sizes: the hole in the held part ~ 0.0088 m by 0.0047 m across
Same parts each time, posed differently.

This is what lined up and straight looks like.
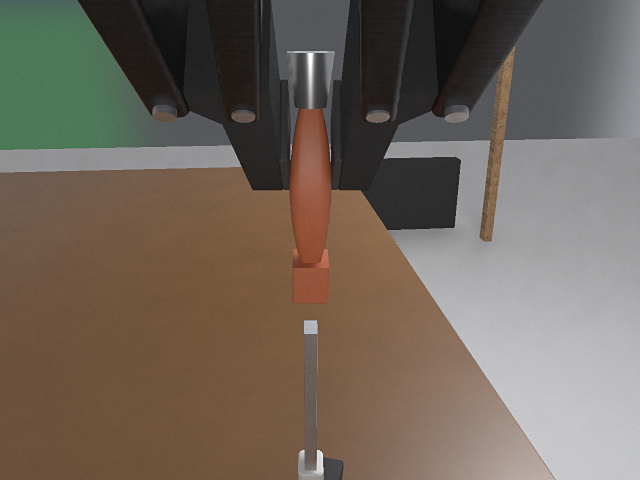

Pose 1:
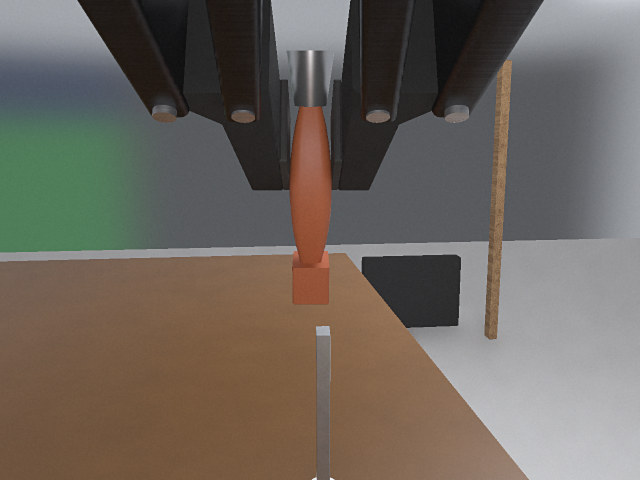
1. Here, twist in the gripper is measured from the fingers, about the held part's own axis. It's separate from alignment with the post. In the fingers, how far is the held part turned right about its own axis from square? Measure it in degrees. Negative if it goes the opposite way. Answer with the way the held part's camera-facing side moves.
0

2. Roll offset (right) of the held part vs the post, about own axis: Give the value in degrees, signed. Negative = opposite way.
0

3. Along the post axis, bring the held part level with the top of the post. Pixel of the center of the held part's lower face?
[311, 330]

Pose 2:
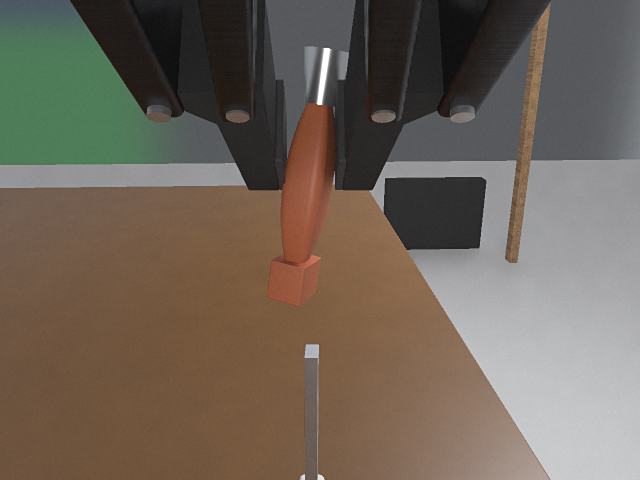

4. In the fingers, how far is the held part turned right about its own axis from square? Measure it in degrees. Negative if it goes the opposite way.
-19

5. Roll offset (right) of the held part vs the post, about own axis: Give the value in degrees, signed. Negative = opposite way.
-17

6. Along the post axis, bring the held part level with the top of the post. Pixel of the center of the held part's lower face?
[292, 356]

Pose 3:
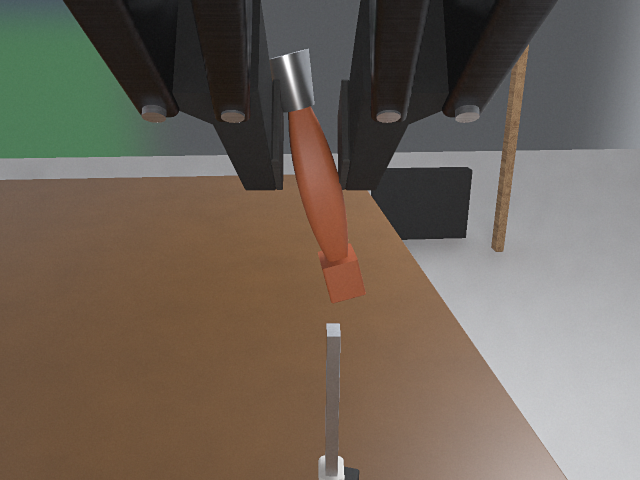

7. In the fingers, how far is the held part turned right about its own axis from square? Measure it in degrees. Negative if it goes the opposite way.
5

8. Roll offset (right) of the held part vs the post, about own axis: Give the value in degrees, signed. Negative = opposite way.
6

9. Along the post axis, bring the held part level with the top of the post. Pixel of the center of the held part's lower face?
[344, 328]

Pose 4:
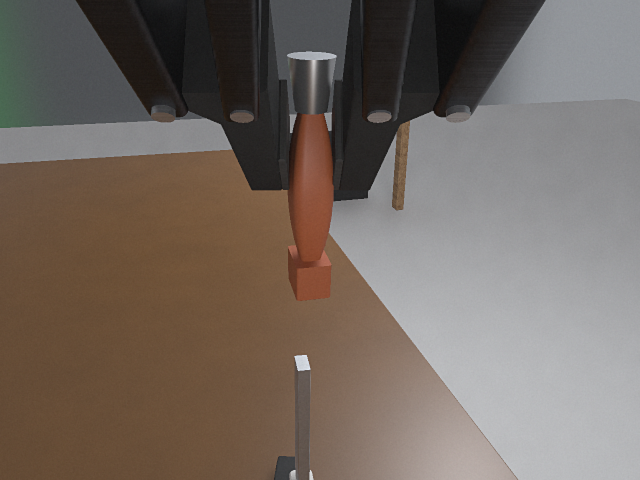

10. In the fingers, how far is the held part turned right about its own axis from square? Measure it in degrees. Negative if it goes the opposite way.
13

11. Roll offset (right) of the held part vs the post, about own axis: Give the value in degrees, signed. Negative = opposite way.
3

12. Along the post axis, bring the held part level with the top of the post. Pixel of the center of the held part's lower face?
[308, 360]

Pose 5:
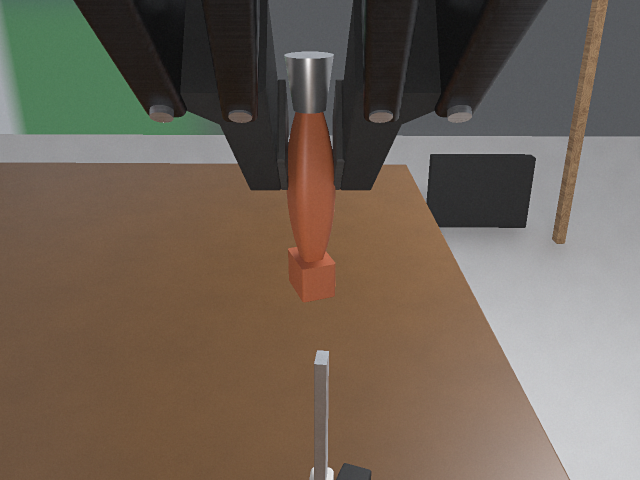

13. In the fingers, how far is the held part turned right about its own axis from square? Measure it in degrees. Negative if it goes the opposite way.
19

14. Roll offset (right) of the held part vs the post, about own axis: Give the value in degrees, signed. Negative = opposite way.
27

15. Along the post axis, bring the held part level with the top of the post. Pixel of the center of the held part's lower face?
[311, 364]

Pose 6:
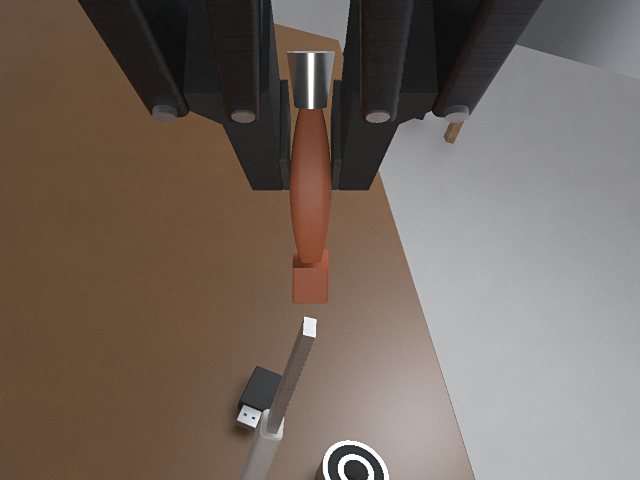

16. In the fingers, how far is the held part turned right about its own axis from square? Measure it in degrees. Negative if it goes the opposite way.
0

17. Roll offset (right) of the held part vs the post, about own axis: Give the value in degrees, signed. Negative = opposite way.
0

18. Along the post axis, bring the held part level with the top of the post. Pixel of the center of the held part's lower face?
[298, 325]

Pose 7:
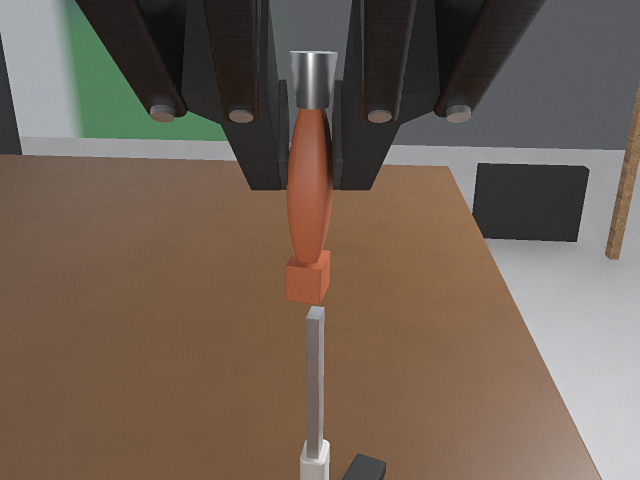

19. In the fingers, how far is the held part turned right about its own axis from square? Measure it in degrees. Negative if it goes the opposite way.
-13

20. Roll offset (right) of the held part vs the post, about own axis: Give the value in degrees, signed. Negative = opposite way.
-1

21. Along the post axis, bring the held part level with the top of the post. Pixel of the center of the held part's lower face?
[307, 311]
